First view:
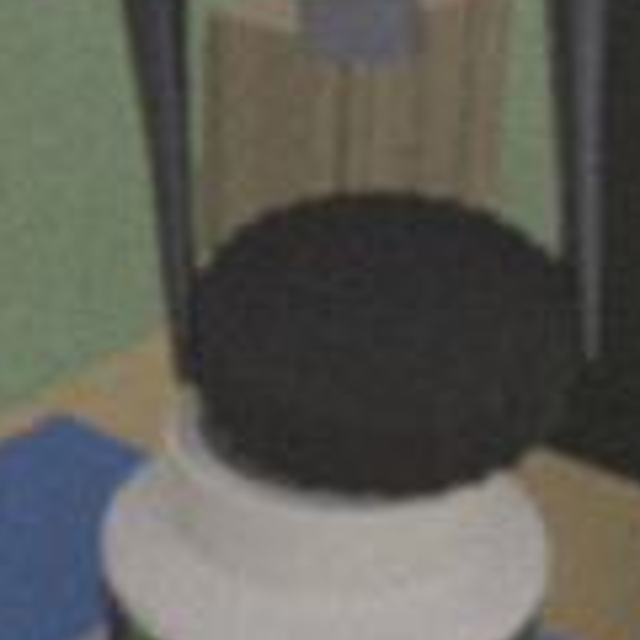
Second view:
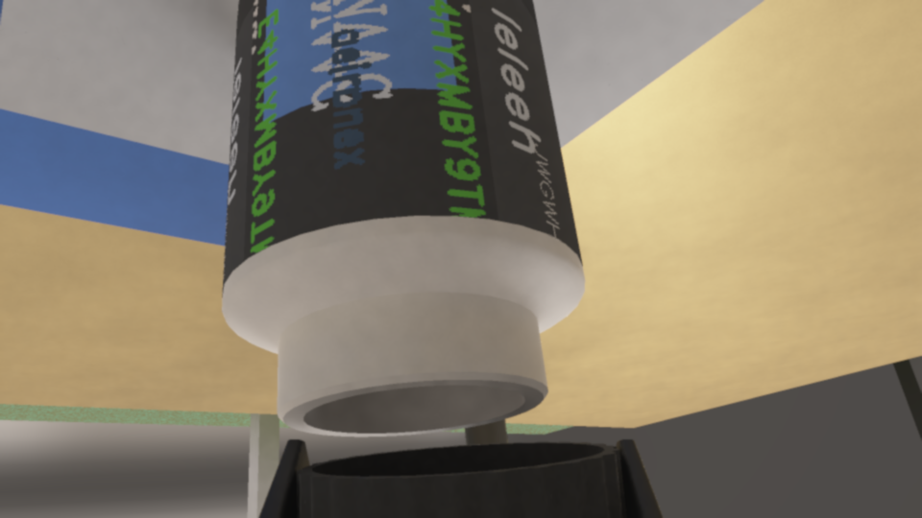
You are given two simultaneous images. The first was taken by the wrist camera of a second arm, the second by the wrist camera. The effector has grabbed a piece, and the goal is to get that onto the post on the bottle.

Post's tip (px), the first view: (332, 423)
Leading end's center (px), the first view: (382, 366)
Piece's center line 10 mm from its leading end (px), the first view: (385, 318)
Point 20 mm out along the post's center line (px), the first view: (338, 313)
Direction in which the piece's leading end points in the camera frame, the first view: [-0.03, 0.80, 0.60]
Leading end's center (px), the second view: (458, 456)
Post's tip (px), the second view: (415, 412)
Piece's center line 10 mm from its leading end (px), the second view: (462, 511)
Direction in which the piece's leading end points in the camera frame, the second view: [-0.07, -0.98, 0.20]
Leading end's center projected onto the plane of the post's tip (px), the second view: (453, 406)
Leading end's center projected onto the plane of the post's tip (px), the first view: (379, 418)
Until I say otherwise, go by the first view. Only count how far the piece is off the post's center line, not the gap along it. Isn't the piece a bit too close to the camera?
No
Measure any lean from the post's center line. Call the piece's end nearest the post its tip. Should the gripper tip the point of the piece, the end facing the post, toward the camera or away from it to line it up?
Toward the camera
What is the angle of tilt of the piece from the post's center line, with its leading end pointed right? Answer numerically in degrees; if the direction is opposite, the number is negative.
1
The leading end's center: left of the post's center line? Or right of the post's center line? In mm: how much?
Right, 7.6 mm
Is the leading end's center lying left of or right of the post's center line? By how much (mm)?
Right, 7.6 mm
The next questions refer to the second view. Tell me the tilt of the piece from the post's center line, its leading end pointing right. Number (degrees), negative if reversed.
1
